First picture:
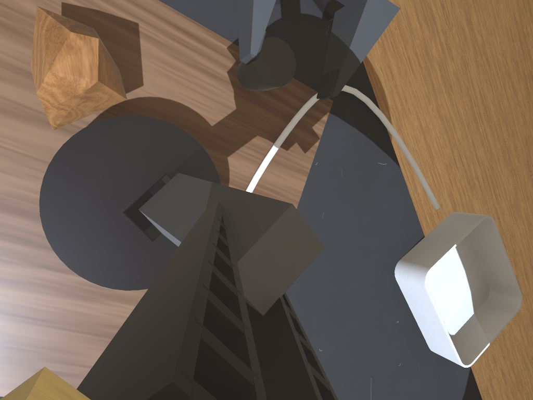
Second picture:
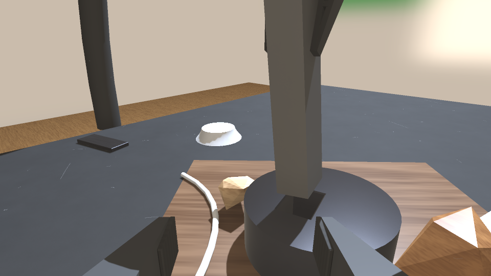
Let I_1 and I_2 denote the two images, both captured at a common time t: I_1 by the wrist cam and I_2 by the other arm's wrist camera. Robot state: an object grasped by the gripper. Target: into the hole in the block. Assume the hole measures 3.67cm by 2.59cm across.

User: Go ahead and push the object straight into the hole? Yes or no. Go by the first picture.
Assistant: No. Tilt the object's rear end 3° to the left and 4° toward the top of the picture, pivoting on its tip. Move the object 3.7 mm to the left and 3.4 mm toward the bottom of the picture. Then guide it straight in.
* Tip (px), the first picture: [170, 203]
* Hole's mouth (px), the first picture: [159, 207]
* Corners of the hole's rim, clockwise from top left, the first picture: [125, 212], [166, 174], [192, 202], [152, 239]
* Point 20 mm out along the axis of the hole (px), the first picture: [166, 209]
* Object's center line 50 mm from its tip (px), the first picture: [197, 217]
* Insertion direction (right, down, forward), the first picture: [-0.44, -0.07, 0.90]
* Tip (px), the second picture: [300, 185]
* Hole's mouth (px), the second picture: [301, 200]
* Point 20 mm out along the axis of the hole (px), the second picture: [302, 177]
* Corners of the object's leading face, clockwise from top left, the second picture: [294, 173], [322, 177], [308, 199], [276, 193]
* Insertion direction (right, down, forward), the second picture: [0.02, 0.94, 0.35]
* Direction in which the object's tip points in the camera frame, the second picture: [0.10, 0.95, 0.30]
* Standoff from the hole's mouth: 16.5 mm
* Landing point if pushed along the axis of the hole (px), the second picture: [299, 204]
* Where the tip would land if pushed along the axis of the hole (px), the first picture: [165, 201]
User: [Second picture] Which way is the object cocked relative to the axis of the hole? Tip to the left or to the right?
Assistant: Right
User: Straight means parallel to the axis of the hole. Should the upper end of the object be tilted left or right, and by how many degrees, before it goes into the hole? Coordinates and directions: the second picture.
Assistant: Right, 5 degrees
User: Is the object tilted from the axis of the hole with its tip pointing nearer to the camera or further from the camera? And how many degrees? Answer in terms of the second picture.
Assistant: Nearer, 2°
